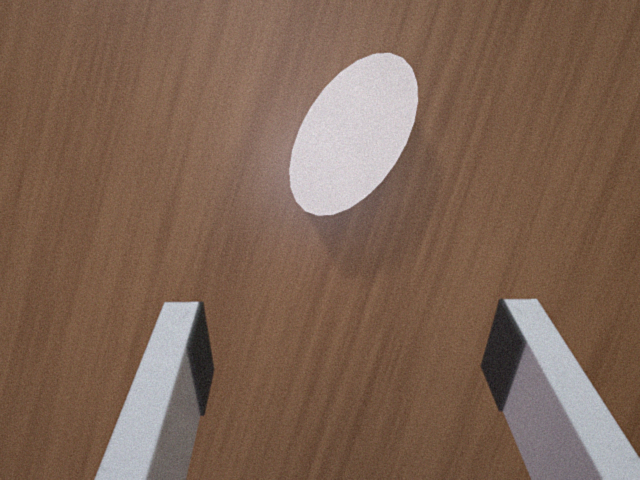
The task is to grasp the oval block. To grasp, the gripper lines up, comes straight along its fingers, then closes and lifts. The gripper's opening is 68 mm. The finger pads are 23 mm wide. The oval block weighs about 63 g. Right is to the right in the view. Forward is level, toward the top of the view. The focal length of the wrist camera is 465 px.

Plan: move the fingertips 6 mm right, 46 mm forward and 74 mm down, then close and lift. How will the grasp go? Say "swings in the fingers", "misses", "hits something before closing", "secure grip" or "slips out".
slips out

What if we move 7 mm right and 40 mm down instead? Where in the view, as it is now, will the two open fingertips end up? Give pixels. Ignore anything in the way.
(257, 295) and (464, 293)

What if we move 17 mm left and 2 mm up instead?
(135, 340) and (423, 337)

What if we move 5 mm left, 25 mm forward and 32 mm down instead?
(213, 222) and (437, 221)

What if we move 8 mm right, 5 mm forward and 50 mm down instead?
(263, 273) and (458, 271)
